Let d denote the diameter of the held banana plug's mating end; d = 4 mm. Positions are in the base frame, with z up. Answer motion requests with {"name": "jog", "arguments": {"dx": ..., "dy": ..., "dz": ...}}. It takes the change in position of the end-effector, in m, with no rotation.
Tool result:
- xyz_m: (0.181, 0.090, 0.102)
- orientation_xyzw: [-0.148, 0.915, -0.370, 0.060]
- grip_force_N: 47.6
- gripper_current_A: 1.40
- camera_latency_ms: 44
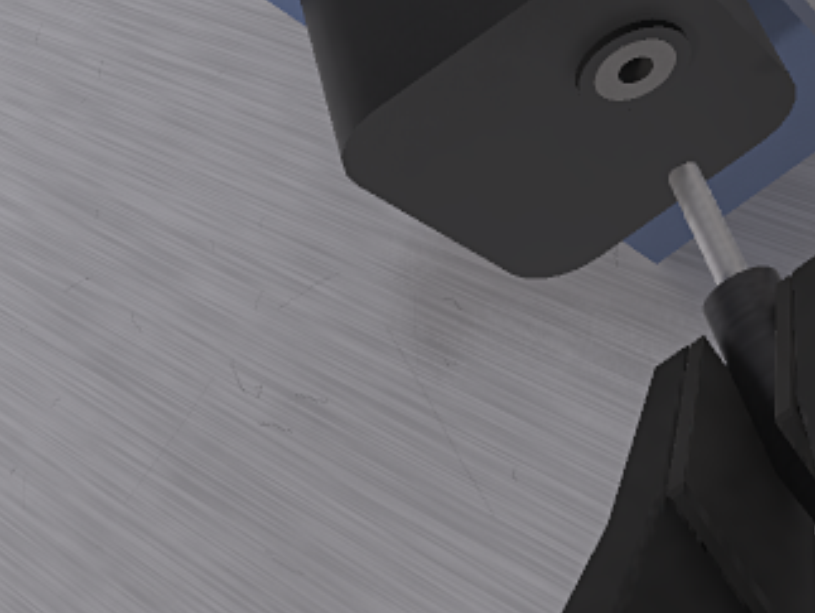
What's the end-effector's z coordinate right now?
0.102 m
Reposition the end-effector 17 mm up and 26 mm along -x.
{"name": "jog", "arguments": {"dx": -0.026, "dy": 0.000, "dz": 0.017}}
